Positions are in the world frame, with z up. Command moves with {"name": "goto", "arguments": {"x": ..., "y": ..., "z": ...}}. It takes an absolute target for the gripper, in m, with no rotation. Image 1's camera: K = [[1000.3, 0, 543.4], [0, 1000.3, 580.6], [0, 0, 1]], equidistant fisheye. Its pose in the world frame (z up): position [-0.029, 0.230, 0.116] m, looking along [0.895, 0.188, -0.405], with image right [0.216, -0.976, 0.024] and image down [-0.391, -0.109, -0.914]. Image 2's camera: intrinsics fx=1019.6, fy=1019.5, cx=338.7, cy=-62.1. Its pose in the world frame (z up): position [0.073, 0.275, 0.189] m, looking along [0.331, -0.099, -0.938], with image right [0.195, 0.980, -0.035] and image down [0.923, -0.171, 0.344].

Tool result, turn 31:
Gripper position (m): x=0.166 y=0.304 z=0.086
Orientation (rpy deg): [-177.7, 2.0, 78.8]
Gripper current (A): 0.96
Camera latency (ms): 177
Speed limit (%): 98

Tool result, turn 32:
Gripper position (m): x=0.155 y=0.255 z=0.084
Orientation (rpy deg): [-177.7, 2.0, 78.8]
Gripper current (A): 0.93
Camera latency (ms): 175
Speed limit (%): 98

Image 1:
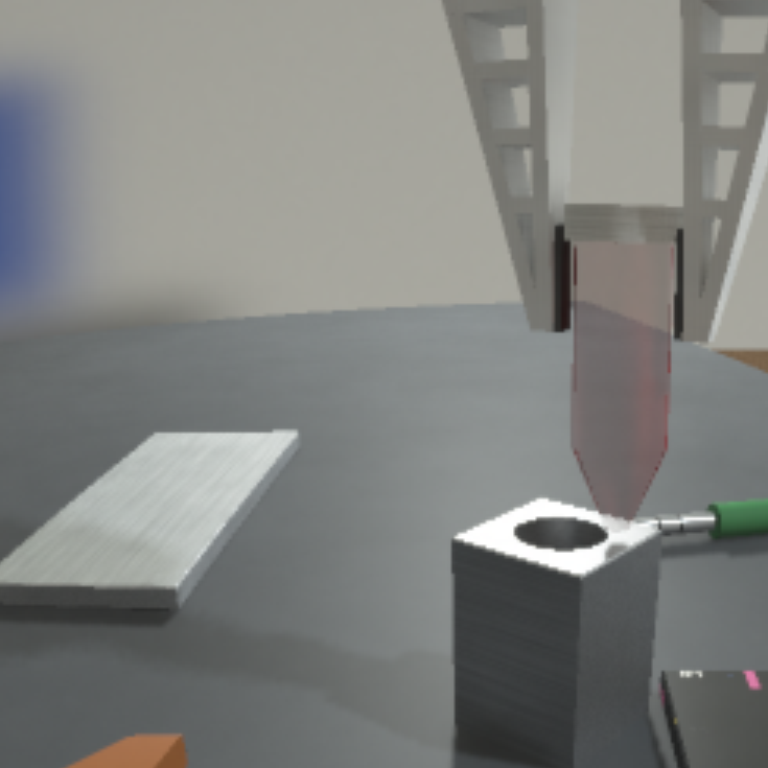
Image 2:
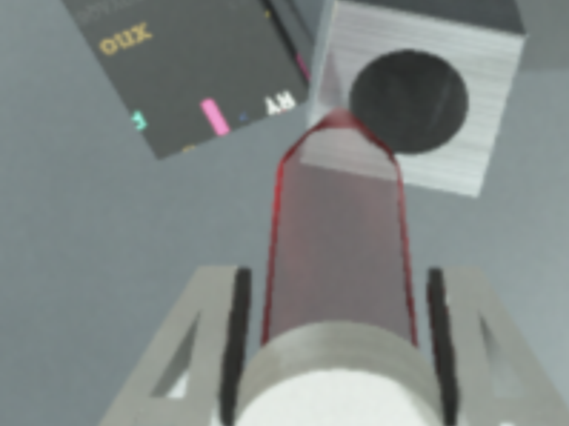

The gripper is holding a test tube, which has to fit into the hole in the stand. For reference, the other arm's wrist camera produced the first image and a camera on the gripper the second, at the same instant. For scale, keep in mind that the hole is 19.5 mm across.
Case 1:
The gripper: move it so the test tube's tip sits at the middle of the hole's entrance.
{"name": "goto", "arguments": {"x": 0.155, "y": 0.266, "z": 0.082}}

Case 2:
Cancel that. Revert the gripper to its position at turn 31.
{"name": "goto", "arguments": {"x": 0.166, "y": 0.304, "z": 0.086}}
